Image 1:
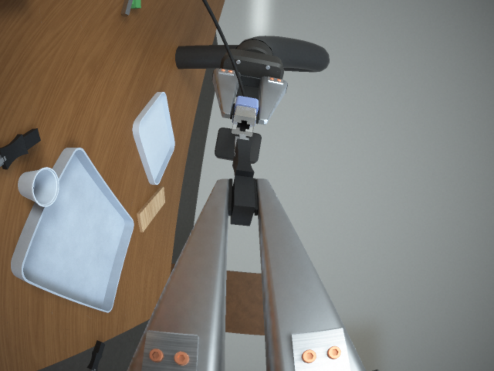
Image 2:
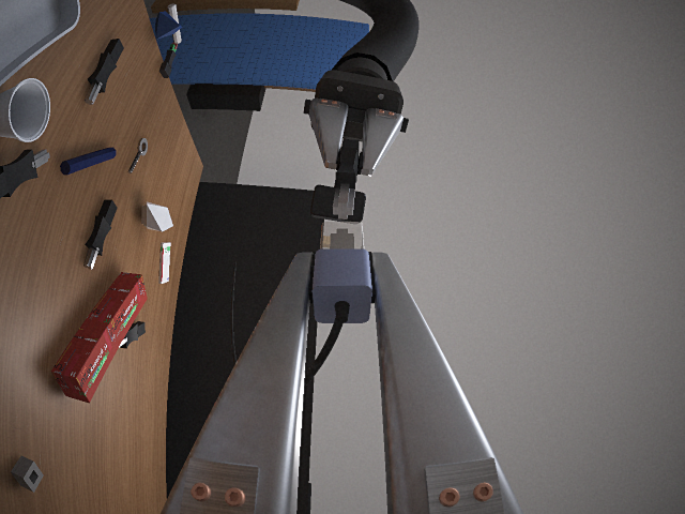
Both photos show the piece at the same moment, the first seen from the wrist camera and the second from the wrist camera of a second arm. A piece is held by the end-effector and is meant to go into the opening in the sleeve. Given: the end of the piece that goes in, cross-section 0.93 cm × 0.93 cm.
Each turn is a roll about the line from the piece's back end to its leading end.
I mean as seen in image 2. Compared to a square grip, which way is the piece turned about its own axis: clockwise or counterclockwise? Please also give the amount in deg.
Counterclockwise, 10°
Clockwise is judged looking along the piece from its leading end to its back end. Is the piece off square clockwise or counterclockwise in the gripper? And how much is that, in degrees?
Counterclockwise, 10°
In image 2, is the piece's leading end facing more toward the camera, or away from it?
Toward
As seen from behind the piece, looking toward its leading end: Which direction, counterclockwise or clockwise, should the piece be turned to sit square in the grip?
Counterclockwise
